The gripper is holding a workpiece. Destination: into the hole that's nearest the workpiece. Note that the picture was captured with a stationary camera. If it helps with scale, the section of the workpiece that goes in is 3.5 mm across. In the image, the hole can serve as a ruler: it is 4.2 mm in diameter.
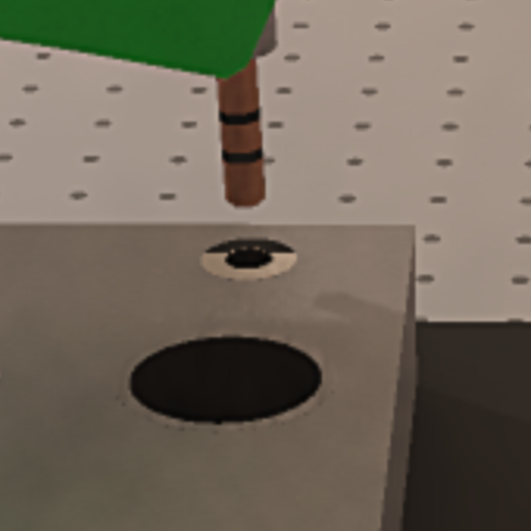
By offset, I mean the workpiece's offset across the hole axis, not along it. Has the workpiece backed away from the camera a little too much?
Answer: No
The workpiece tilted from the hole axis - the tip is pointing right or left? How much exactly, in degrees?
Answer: Right, 2°
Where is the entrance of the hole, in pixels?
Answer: [248, 259]
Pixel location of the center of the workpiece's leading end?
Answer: [246, 202]
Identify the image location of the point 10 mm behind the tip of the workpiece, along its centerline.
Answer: [237, 92]
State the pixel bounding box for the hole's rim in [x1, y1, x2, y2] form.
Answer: [224, 249, 273, 269]
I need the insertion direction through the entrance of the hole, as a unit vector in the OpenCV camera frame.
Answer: [0.05, 0.84, 0.55]
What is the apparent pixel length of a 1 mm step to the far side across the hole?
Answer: 4.9
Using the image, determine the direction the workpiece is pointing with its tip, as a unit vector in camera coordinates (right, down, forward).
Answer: [0.09, 0.85, 0.52]
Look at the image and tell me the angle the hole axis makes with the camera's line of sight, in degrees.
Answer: 65°
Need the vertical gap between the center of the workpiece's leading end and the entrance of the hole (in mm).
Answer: 6.4 mm
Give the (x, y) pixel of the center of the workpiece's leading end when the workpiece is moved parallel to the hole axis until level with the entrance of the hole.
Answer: [248, 271]
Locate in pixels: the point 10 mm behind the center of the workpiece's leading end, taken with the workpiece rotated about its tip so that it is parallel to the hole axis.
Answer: [242, 92]
